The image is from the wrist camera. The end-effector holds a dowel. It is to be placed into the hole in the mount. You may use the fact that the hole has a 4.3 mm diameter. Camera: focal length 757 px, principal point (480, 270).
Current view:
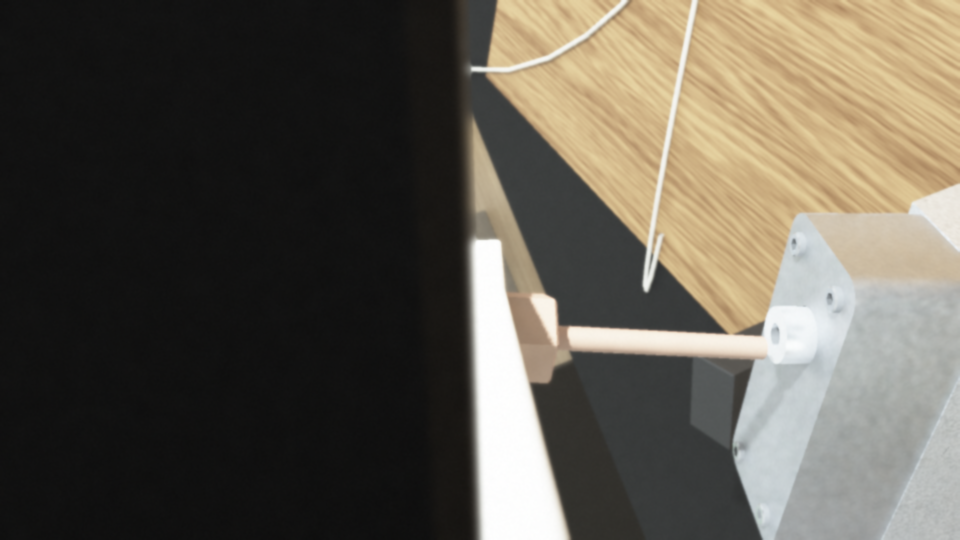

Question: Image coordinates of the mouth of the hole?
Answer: (775, 335)
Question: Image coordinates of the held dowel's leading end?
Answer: (762, 348)
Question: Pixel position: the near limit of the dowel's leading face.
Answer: (768, 348)
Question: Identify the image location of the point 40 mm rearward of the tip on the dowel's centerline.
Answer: (540, 337)
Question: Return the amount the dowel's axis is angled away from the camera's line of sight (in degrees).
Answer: 61°
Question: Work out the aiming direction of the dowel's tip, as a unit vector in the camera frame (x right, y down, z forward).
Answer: [0.99, 0.06, 0.14]
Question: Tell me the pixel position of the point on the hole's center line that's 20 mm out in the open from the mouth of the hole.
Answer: (664, 334)
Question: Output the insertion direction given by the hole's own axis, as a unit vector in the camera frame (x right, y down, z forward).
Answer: [1.00, 0.01, 0.00]
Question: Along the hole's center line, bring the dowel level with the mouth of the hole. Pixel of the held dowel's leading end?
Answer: (781, 348)
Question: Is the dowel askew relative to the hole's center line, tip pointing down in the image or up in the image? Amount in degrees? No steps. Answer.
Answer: down, 2°
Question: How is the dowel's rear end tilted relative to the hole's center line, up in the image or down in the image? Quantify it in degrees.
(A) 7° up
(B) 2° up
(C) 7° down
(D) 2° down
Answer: B
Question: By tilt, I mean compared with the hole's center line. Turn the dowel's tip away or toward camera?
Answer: toward
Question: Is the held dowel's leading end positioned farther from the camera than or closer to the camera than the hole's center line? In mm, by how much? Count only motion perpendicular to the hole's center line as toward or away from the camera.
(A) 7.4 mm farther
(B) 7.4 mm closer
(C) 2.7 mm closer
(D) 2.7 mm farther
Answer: C
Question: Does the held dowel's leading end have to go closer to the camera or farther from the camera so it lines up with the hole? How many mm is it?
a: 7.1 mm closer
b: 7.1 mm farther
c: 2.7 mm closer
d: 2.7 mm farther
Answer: d
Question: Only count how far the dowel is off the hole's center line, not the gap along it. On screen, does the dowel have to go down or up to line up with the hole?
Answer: Up
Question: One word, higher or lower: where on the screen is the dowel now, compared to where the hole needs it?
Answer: lower
